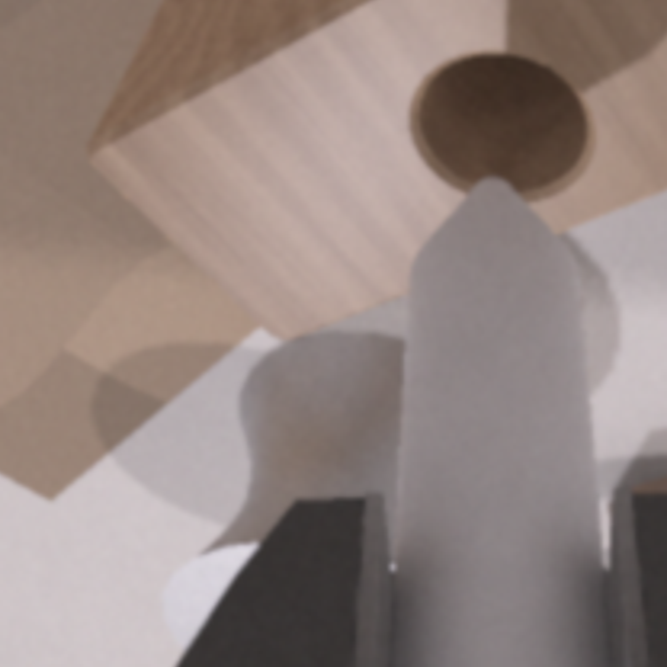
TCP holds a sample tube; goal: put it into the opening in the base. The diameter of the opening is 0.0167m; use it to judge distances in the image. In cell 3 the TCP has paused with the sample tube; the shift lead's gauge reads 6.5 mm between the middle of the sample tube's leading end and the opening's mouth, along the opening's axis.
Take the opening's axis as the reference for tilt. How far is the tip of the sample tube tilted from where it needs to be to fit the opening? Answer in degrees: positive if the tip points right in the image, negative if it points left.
-8°
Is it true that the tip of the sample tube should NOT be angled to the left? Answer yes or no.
yes
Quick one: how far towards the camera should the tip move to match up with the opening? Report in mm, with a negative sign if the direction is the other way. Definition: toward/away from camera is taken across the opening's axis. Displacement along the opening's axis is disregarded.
2
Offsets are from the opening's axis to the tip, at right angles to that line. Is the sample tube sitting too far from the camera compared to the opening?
Yes
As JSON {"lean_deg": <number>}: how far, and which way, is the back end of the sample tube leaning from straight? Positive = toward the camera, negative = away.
{"lean_deg": 8}
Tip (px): [492, 194]
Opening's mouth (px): [501, 131]
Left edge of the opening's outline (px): [418, 111]
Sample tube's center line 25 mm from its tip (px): [495, 372]
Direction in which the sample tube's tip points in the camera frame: [-0.01, -0.72, 0.70]
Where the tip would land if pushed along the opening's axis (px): [502, 150]
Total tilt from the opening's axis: 11 deg
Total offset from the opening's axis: 2 mm
